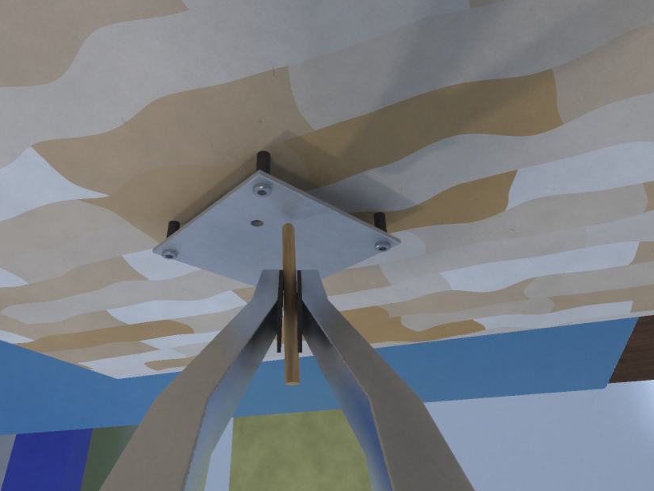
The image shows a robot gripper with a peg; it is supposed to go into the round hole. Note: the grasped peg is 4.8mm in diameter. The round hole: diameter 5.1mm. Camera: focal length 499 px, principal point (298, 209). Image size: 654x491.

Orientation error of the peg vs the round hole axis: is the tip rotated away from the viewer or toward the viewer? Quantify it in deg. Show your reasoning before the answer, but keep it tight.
If it were straight, the peg would be seen about 60° from end-on
It's seen about 61° from end-on
Its rear end leans 61 - 60 = 1° away from the viewer, so its tip points toward the viewer
=> 1° toward

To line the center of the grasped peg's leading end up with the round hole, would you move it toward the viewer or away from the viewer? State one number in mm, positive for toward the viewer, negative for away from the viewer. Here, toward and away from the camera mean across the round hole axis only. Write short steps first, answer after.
Tip at (288, 223), round hole at (257, 223)
Gap along the axis ≈ 2.2 mm
Pushed straight in, it lands at (288, 218)
Its miss has a component of 5.4 px toward the viewer
Scale that way ≈ 1.33 px/mm
Offset = 5.4 / 1.33 = 4.1 mm
=> -4.1
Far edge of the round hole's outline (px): (257, 226)
